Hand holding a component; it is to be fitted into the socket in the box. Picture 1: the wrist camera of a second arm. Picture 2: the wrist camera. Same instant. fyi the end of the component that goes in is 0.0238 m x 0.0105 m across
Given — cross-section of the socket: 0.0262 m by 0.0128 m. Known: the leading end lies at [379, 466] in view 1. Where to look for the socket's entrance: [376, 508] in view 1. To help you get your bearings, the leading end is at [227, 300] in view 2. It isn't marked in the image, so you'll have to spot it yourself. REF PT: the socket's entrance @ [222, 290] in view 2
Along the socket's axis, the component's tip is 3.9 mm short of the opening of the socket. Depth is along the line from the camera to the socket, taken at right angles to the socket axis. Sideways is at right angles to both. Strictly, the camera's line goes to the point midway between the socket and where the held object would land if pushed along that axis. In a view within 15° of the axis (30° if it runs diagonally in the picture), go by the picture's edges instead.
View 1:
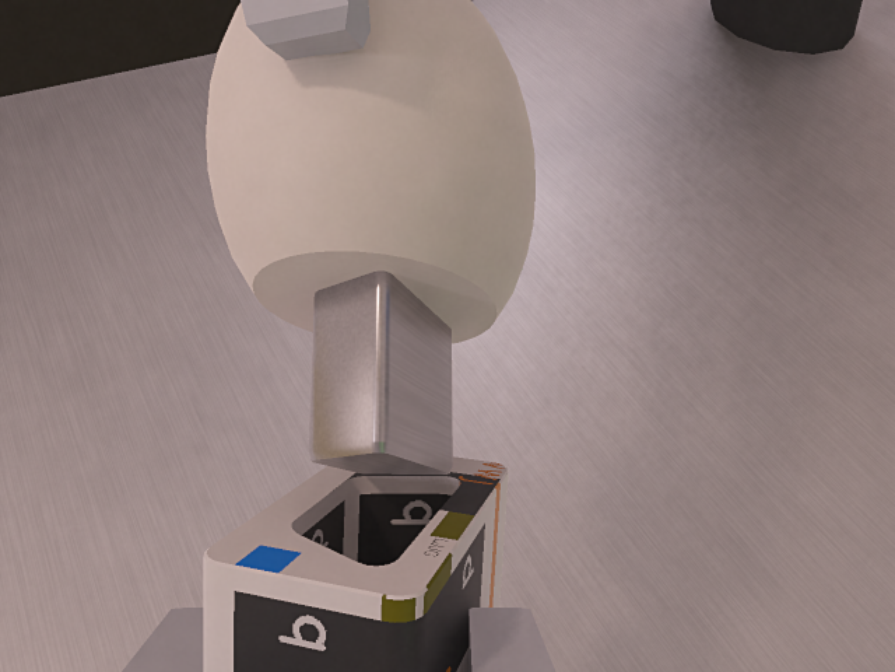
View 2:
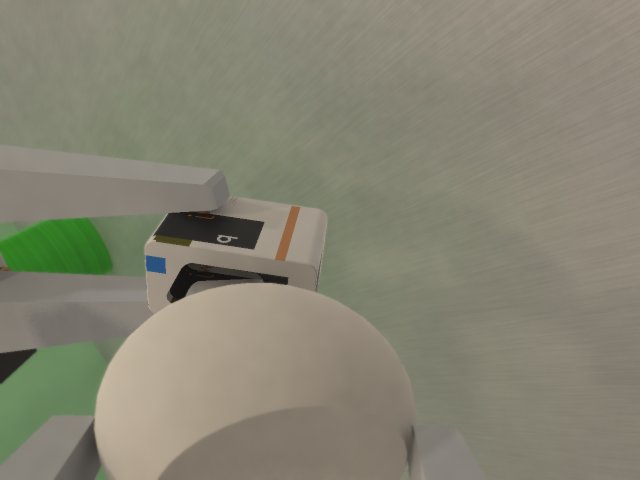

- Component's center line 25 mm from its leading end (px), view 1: [382, 252]
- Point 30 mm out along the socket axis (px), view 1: [387, 226]
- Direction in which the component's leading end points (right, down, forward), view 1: [0.01, 0.96, -0.27]
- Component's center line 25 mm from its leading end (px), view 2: [248, 365]
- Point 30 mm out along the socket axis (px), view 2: [180, 387]
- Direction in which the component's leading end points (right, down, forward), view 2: [-0.30, -0.38, 0.87]
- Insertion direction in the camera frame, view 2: [0.10, -0.52, 0.85]
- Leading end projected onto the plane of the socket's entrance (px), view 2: [231, 289]
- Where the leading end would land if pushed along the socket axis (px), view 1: [377, 500]

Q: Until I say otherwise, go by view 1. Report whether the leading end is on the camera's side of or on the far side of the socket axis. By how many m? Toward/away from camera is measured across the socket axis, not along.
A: 0.002 m to the far side

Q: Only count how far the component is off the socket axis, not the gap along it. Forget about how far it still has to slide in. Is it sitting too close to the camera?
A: No

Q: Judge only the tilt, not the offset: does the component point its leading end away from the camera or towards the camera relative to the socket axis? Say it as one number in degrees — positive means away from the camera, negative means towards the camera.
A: -24.7

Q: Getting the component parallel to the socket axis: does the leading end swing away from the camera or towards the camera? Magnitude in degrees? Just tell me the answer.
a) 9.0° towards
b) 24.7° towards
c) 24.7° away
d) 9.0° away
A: c

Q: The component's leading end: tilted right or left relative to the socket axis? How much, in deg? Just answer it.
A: 1.4° right

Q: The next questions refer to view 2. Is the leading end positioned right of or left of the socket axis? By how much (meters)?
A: 0.002 m right
